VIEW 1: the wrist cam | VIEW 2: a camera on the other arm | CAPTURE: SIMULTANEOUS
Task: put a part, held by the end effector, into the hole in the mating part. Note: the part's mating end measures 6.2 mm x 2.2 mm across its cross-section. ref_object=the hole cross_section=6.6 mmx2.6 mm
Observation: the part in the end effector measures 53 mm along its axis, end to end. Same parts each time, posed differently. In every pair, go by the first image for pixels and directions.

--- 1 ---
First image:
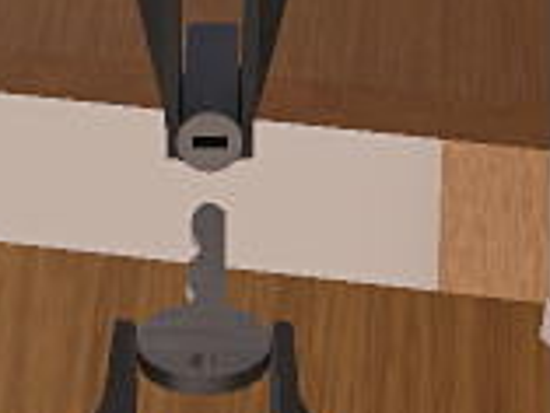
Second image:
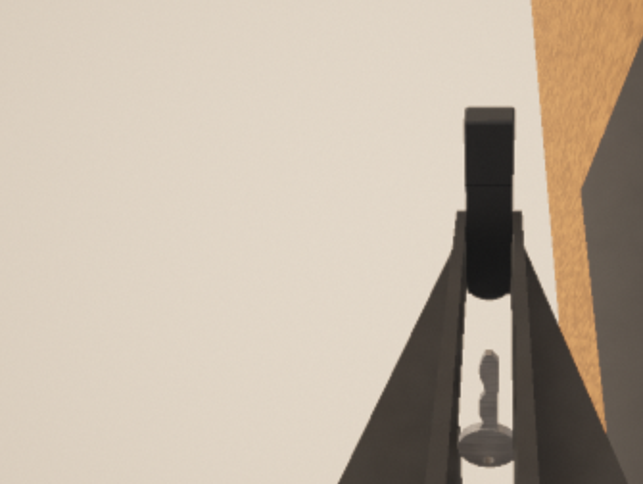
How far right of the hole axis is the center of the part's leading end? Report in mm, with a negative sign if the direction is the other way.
0.0
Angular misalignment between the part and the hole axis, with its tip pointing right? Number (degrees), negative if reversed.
0.0
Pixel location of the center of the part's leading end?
[207, 208]
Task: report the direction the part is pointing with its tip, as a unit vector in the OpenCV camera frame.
[0.08, -0.59, 0.81]

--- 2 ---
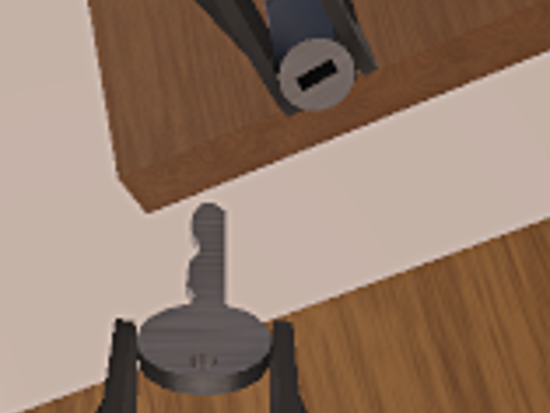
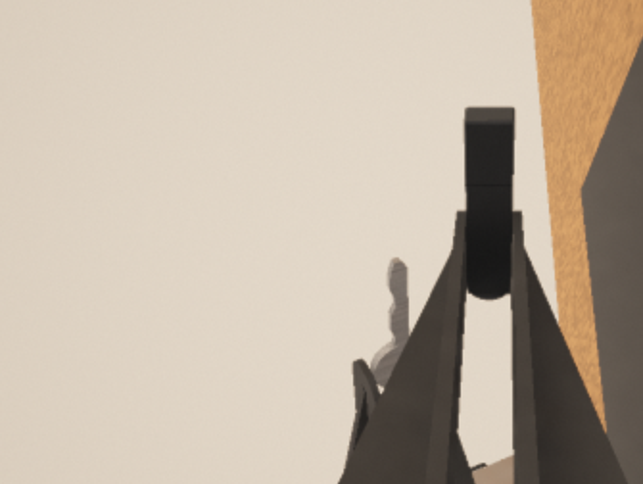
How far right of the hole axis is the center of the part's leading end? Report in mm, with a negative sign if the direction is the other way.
-20.4
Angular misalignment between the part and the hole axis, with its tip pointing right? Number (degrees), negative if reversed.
1.8
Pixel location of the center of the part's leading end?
[207, 208]
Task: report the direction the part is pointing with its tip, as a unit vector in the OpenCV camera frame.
[0.08, -0.59, 0.81]

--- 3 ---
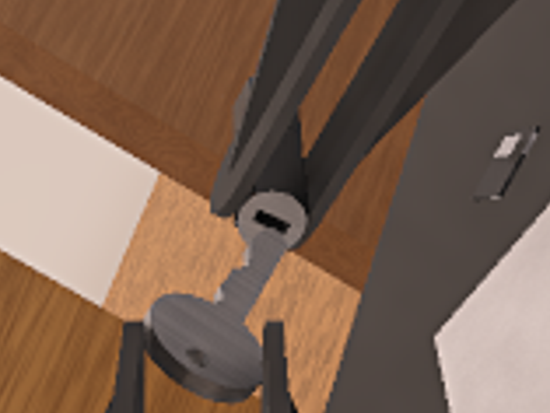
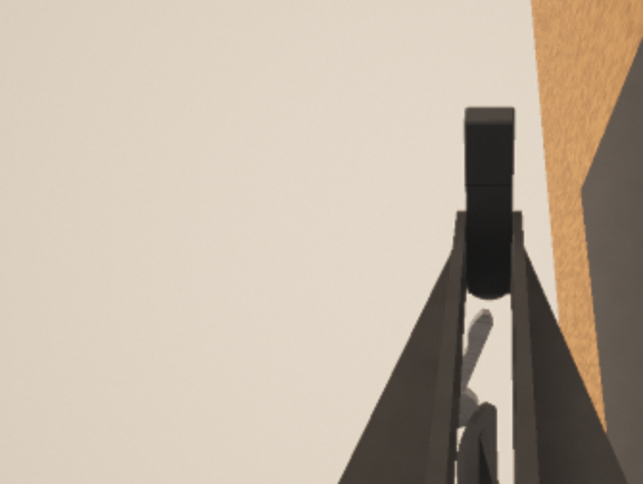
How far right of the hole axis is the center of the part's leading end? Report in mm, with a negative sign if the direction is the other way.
0.2
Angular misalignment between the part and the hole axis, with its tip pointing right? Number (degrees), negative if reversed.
14.5
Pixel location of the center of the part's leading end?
[273, 235]
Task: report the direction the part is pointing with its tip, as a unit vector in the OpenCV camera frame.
[0.33, -0.48, 0.81]

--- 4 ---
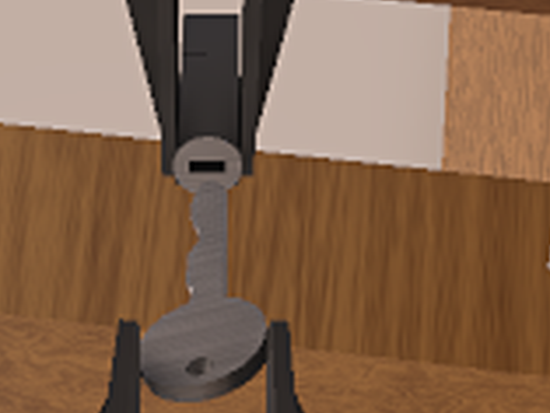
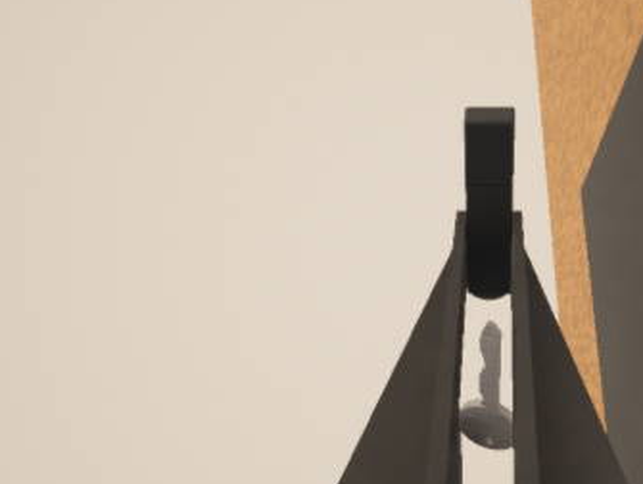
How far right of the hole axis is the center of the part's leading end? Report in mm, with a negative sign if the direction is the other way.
0.3
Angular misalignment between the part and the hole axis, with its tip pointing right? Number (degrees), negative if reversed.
0.3
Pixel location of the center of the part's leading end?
[209, 186]
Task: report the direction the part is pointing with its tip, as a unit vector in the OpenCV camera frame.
[0.08, -0.66, 0.74]
